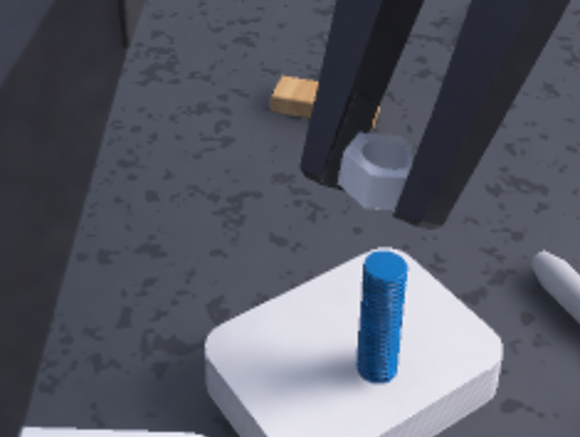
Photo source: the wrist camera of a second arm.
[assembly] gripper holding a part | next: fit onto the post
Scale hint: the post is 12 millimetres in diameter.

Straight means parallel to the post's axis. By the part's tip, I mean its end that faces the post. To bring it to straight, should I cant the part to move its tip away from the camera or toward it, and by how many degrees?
Tip away from the camera, 4.8°

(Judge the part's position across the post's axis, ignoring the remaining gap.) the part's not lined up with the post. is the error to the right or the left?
to the left

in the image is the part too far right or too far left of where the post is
too far left

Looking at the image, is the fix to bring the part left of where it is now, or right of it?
The fix is to bring it right.

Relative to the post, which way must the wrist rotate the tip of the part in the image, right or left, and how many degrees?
Right, 6.8 degrees

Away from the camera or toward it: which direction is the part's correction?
Toward the camera.

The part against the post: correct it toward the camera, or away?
toward the camera
